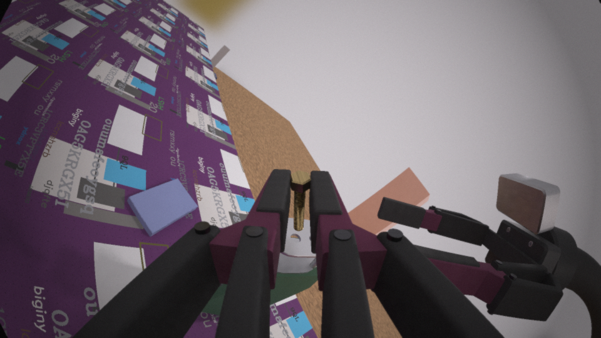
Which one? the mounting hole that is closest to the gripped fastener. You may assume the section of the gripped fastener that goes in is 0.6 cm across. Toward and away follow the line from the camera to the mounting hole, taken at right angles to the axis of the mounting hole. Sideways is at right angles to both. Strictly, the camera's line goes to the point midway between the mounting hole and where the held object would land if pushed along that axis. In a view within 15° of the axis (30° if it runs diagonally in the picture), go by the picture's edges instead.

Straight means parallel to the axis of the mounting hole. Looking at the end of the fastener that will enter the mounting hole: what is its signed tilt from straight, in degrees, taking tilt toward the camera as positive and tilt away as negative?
-11.8°

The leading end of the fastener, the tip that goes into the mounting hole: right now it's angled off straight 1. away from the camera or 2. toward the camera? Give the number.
1

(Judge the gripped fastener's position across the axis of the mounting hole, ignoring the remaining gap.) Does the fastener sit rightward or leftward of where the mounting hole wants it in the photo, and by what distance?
Leftward, 2 mm

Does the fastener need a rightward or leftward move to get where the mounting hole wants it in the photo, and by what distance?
Rightward, 2 mm

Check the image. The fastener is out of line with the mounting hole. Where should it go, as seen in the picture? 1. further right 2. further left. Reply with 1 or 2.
1

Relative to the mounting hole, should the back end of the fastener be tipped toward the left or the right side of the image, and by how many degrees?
Toward the right side, 17.7 degrees
